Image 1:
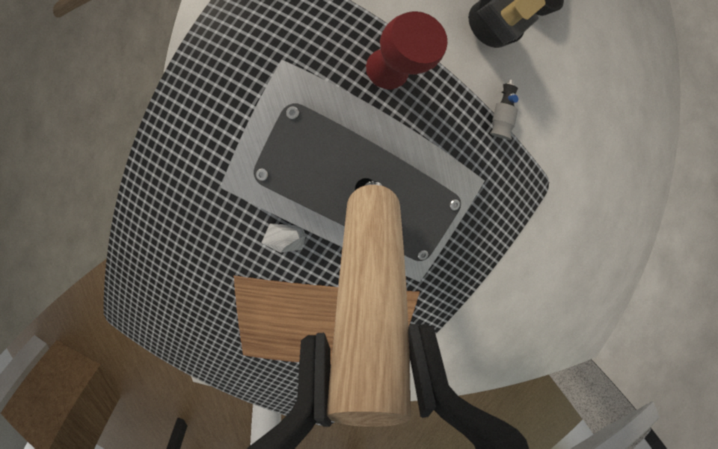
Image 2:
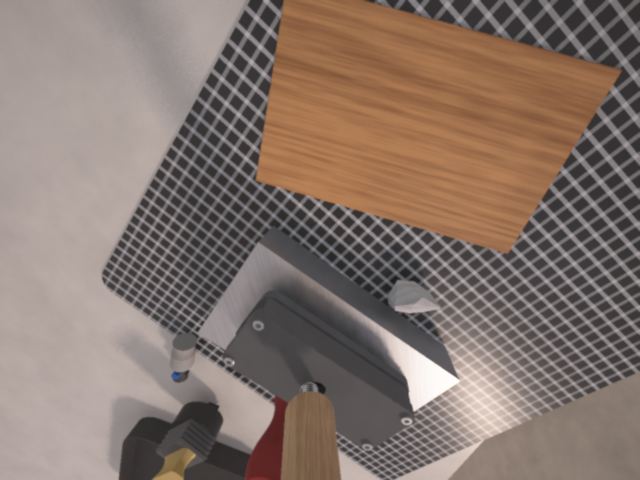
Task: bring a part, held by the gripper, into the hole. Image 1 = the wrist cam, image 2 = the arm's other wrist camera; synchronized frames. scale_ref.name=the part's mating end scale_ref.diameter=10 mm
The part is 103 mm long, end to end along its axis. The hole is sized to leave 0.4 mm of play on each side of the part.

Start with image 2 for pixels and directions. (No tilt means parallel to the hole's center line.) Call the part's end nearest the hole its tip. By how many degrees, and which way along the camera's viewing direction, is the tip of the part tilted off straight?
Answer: 18° away from the camera
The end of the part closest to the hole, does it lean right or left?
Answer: It leans left.
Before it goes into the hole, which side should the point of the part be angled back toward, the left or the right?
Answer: It should be angled back toward the right.
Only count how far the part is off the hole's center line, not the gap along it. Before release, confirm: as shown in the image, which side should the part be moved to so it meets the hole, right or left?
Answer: Right
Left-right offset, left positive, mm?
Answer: 4 mm
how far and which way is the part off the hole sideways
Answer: 4 mm left
